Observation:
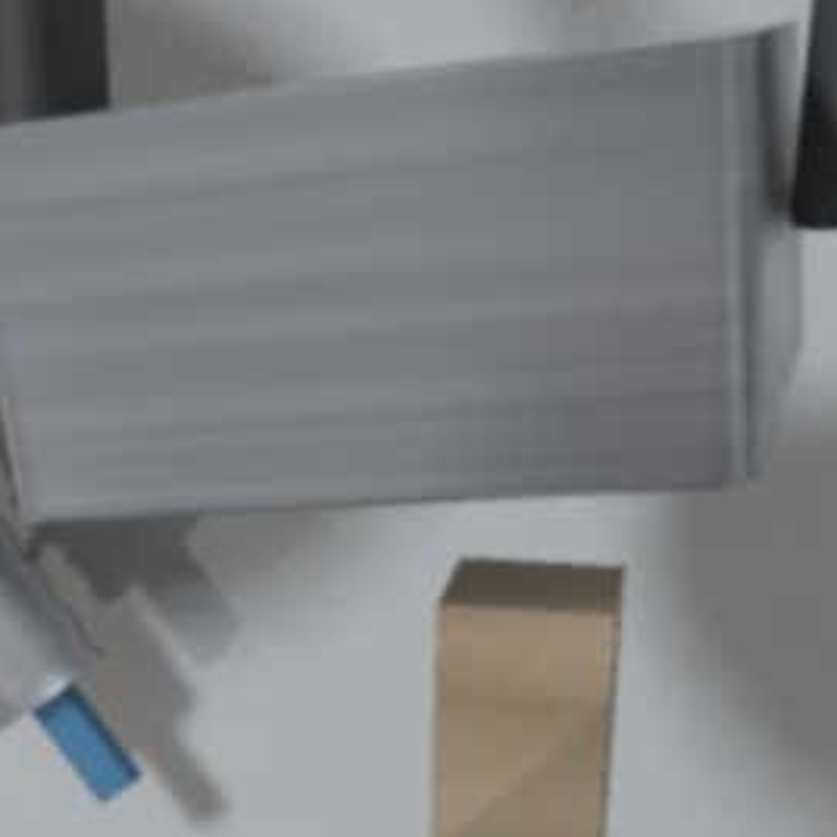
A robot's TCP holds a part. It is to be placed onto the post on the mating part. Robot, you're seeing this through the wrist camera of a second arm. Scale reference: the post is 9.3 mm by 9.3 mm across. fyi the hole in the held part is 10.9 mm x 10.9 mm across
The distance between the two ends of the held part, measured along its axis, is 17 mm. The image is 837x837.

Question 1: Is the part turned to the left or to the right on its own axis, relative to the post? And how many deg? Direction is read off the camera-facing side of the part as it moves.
Left, 5°
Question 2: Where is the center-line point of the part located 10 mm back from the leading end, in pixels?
[429, 217]
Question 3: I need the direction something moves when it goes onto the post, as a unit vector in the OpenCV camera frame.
[0.00, 0.90, 0.43]
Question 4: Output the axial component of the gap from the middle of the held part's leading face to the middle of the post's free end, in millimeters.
8.8 mm
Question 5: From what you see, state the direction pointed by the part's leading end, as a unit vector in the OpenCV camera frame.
[0.12, 0.90, 0.41]
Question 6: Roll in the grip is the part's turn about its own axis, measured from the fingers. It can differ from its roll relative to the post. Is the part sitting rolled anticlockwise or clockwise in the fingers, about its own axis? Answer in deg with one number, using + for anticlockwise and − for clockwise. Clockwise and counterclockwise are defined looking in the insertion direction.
-5
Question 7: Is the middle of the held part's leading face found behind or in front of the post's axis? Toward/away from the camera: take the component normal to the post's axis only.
In front
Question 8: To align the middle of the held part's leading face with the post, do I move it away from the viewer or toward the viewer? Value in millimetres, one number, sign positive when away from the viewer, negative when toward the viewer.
1.9
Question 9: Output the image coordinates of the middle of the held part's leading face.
[448, 424]
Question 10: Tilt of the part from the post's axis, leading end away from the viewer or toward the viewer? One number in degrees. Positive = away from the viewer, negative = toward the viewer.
0
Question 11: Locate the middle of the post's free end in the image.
[534, 584]
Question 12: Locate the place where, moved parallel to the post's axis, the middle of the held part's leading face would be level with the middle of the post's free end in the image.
[443, 592]
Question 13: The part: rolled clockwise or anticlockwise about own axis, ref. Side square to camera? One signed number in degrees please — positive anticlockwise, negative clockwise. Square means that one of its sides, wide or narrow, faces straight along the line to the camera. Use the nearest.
-14
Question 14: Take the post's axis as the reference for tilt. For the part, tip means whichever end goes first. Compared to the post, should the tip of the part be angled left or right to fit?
Left.
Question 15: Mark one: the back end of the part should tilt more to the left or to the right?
right
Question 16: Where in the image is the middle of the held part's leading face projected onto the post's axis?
[542, 419]
